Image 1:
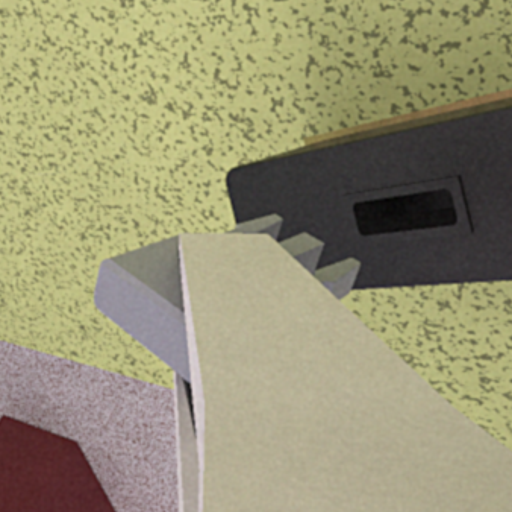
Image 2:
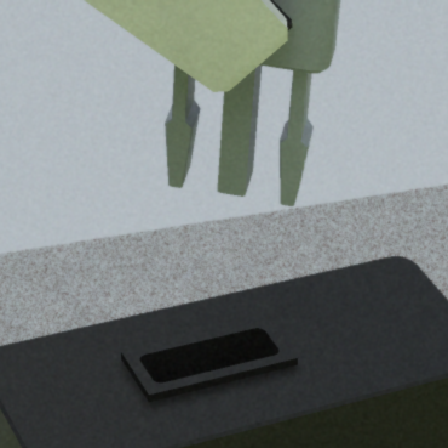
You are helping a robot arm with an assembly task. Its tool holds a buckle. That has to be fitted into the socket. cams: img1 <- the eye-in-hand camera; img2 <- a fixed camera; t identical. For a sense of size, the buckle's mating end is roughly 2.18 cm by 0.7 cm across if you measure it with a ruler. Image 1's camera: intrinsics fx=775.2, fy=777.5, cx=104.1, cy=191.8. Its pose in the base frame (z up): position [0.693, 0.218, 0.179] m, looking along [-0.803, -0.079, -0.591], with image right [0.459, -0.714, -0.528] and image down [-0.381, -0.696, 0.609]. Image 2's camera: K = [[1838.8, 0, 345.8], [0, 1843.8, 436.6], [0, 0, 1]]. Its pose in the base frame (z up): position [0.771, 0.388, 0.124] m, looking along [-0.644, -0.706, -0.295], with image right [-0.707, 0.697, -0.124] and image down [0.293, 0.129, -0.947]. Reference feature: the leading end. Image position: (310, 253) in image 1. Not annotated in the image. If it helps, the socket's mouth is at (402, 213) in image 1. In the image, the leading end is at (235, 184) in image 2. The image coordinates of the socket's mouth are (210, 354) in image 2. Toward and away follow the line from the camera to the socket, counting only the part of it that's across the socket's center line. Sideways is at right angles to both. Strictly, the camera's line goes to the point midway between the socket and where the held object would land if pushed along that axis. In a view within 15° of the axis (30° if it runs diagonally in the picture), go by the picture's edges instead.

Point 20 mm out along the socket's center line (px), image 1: (356, 235)
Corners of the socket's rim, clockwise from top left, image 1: (351, 202), (450, 187), (459, 224), (359, 236)
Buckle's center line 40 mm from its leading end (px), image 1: (169, 314)
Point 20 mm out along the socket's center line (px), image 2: (214, 255)
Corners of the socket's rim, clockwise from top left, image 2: (137, 356), (262, 326), (282, 353), (155, 384)
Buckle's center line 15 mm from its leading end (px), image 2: (241, 99)
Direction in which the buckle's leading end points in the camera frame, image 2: [-0.10, 0.75, 0.66]
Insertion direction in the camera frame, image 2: [-0.09, 0.76, 0.65]
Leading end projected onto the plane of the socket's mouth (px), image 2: (225, 351)
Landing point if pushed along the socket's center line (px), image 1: (390, 214)

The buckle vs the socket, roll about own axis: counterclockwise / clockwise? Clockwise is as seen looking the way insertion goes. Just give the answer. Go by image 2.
Clockwise

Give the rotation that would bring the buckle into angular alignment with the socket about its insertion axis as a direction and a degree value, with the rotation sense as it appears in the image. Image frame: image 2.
anticlockwise 34.9 deg

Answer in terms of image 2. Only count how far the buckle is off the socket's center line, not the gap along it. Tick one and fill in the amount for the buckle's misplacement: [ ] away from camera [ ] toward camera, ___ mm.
Away from camera, 1.1 mm

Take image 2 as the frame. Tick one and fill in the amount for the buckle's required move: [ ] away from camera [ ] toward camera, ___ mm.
Toward camera, 1.1 mm

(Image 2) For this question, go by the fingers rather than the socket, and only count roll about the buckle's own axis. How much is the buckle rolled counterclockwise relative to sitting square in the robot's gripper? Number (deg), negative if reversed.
-11.9

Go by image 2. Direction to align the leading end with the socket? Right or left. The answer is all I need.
Left

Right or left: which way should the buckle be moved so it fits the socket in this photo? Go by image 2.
left
